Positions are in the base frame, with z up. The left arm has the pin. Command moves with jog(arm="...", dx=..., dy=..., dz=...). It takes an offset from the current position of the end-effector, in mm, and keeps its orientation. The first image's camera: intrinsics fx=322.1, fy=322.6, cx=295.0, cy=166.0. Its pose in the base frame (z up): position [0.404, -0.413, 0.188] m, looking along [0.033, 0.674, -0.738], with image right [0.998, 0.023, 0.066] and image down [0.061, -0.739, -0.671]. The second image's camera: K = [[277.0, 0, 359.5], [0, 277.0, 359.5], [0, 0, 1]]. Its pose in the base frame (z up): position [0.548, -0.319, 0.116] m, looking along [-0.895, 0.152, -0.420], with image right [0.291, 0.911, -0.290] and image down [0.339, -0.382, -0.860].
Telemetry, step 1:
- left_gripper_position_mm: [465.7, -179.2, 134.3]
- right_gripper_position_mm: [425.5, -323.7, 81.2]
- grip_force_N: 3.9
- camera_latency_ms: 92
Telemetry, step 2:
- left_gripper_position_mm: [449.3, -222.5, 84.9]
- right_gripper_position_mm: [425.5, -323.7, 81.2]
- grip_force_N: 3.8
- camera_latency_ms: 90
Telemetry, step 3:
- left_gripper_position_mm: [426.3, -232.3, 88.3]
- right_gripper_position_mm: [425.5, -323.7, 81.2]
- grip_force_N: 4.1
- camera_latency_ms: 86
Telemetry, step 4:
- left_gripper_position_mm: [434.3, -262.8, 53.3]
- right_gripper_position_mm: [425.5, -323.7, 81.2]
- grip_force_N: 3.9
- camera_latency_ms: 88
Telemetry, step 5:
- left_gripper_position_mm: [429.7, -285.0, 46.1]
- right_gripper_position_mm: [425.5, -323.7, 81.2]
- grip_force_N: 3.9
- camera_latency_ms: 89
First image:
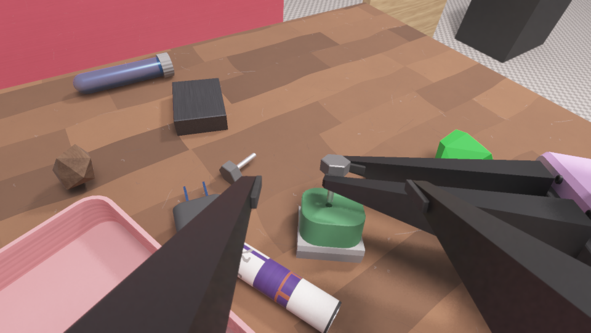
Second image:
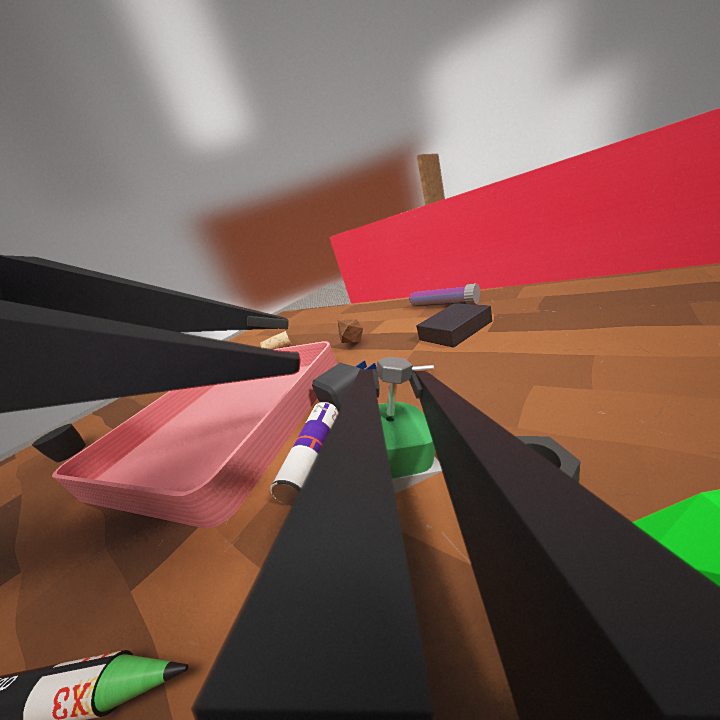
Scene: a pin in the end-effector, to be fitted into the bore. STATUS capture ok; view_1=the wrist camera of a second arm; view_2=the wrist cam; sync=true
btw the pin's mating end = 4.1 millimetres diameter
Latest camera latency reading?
89 ms

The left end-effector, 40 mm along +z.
jog(arm="left", dx=0.0, dy=0.0, dz=40.0)
